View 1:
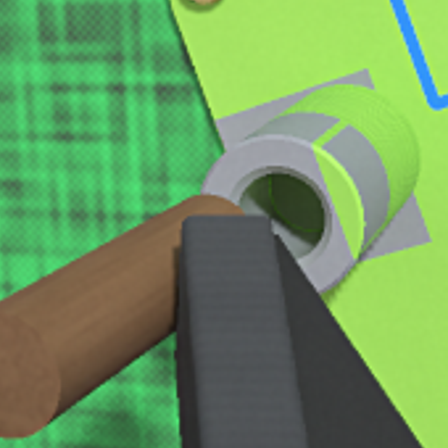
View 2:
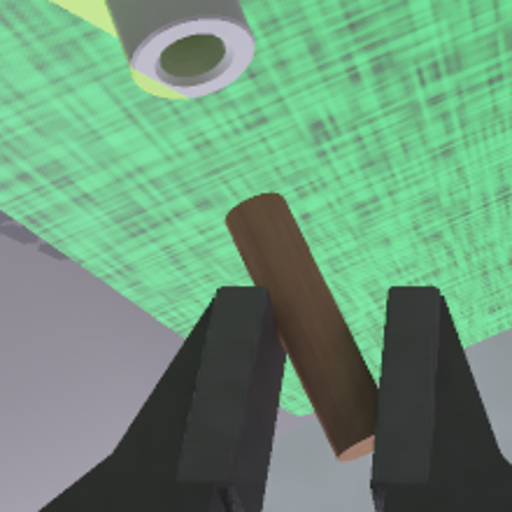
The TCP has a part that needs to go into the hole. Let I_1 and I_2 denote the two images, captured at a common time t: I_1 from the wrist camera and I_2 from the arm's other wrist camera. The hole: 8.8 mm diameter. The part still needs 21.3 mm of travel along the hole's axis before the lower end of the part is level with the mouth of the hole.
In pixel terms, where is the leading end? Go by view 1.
[210, 243]
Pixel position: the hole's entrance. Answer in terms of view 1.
[278, 219]
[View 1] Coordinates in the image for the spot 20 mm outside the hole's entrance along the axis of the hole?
[213, 279]
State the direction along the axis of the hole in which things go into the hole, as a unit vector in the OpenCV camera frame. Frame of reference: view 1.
[0.38, -0.18, 0.91]
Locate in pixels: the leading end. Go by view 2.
[255, 211]
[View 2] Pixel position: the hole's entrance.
[195, 61]
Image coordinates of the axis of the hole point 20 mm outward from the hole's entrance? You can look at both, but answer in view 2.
[245, 191]
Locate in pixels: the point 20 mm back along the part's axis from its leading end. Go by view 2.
[320, 345]
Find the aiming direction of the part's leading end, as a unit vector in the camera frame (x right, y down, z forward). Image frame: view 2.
[-0.45, -0.87, 0.22]
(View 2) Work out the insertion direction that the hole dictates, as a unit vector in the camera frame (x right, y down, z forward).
[-0.38, -0.89, 0.24]
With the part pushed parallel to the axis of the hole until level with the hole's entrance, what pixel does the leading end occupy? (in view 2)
[202, 75]
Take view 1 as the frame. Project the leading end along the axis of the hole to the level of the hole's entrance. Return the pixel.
[280, 184]
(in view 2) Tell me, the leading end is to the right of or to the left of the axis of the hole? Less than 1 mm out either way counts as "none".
none
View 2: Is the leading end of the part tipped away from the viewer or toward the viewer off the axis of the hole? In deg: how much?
0°
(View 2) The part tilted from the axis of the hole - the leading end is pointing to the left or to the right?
left
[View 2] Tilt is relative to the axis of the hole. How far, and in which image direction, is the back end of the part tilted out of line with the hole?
4° to the right
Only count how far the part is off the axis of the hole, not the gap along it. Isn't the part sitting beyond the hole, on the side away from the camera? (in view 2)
Yes
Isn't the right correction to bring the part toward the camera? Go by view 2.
Yes
